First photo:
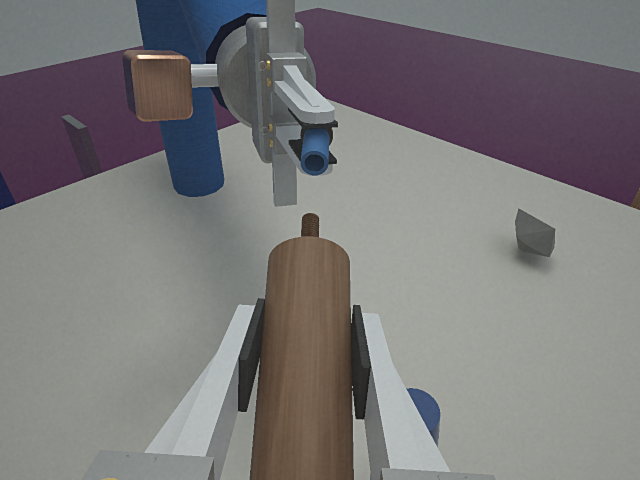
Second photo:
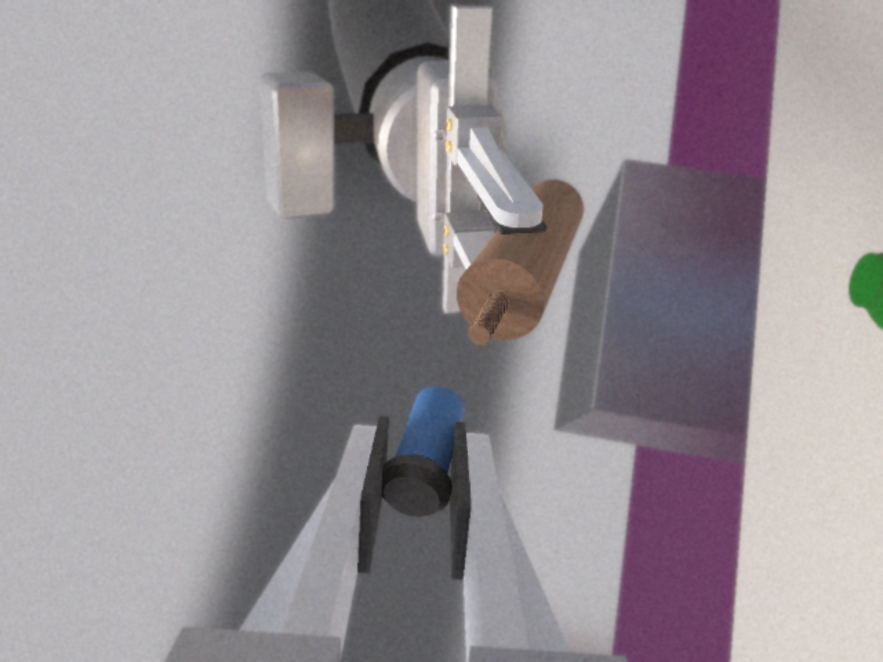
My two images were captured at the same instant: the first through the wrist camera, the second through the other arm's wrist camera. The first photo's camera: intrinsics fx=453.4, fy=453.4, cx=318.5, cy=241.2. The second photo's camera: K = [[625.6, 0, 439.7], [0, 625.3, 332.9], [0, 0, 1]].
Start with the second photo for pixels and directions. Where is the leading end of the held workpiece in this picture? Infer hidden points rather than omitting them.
[478, 335]
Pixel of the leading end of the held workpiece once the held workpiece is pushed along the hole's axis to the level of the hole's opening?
[458, 409]
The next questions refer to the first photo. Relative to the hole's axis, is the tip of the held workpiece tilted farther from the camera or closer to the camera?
Closer
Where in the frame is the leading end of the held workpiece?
[310, 218]
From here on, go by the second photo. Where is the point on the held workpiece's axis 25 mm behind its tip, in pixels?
[504, 291]
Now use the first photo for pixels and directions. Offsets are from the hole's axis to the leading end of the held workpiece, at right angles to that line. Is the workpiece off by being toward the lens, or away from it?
Away from the lens, 4.2 mm.
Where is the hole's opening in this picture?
[314, 163]
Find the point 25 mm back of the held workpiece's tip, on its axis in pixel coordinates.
[308, 278]
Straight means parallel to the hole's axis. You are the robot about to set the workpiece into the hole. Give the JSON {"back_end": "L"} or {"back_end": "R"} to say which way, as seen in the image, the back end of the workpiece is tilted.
{"back_end": "R"}
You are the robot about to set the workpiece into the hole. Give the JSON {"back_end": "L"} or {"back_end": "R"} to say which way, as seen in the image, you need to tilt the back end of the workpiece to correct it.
{"back_end": "L"}
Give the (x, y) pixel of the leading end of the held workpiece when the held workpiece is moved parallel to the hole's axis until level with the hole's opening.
[314, 172]
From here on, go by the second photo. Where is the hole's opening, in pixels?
[439, 406]
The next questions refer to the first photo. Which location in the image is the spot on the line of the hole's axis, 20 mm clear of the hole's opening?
[311, 193]
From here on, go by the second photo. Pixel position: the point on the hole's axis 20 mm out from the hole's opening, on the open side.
[456, 352]
